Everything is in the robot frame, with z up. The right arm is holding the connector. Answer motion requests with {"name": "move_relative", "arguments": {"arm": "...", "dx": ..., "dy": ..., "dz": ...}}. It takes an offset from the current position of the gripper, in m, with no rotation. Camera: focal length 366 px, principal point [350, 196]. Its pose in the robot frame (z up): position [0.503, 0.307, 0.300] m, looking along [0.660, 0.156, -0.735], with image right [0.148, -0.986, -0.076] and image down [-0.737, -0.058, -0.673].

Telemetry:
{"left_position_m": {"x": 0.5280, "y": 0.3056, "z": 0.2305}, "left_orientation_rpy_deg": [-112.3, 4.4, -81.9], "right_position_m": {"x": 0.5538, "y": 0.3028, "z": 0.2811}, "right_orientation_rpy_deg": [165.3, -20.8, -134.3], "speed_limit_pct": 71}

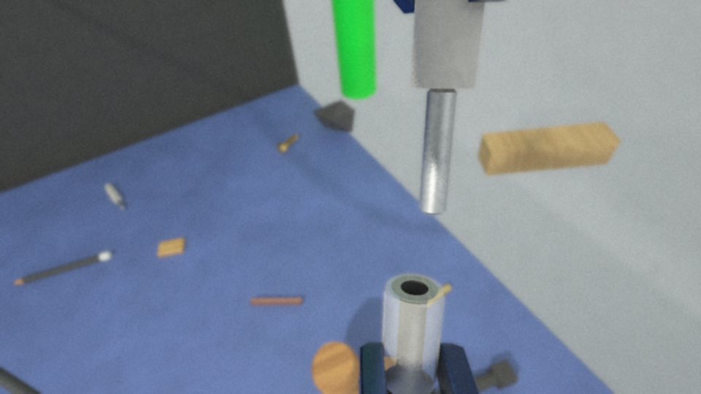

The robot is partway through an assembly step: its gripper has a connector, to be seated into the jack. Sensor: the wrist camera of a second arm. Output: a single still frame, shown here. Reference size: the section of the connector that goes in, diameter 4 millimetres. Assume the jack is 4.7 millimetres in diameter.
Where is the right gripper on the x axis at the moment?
0.5538

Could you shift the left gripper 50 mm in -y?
{"name": "move_relative", "arguments": {"arm": "left", "dx": 0.0000, "dy": -0.0500, "dz": 0.0000}}

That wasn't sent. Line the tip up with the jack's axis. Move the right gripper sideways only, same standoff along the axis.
{"name": "move_relative", "arguments": {"arm": "right", "dx": 0.0014, "dy": 0.0017, "dz": -0.0007}}

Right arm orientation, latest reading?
[165.3, -20.8, -134.3]
